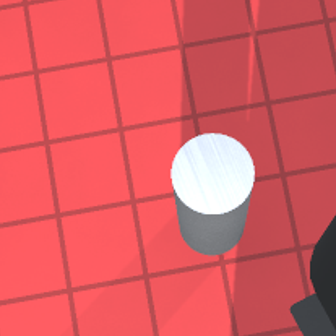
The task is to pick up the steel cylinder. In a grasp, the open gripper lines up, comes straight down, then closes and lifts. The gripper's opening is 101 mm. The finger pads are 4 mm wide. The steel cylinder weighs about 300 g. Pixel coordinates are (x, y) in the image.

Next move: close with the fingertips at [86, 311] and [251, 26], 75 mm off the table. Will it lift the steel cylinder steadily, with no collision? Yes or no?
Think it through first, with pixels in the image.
Way in: clear.
The fingers overlap it by 8 mm from their tips.
They meet a corner or a slope.
That's too steep for friction to hold.
Answer: No
